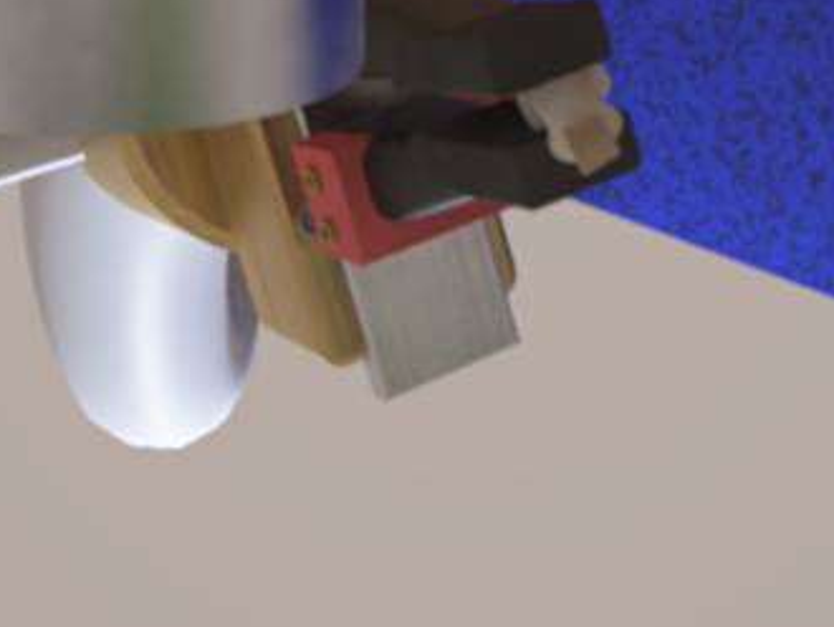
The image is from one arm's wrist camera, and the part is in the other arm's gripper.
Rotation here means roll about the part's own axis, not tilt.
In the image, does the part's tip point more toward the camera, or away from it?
Toward
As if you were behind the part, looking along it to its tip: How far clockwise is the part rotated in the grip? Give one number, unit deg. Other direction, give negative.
14
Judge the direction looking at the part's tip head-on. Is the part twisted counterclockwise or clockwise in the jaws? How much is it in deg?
14° counterclockwise
